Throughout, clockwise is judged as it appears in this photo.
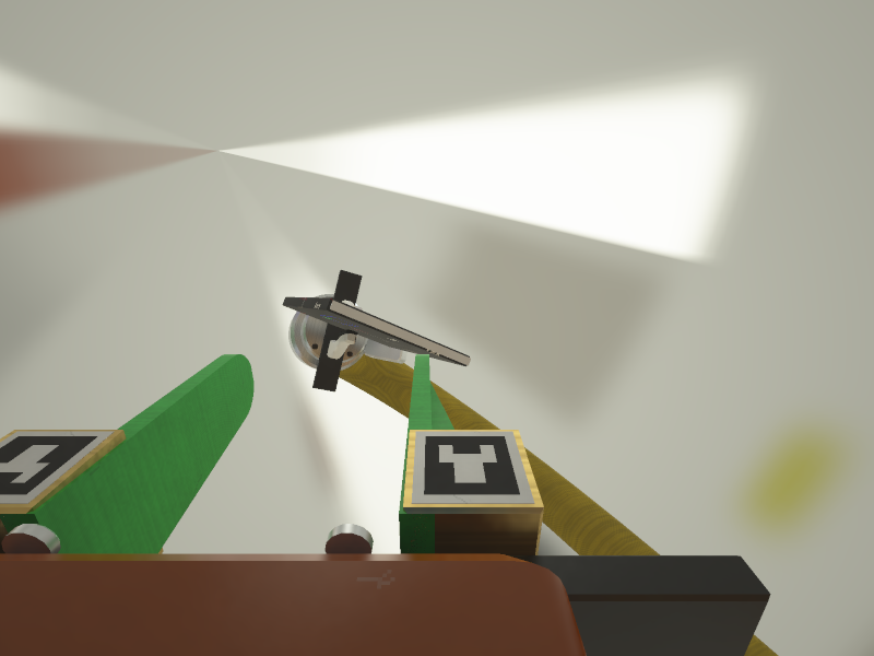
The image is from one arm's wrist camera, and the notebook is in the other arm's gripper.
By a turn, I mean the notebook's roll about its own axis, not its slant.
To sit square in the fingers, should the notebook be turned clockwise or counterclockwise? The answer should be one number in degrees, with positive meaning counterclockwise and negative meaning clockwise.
7

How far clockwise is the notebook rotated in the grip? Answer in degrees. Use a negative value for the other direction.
7
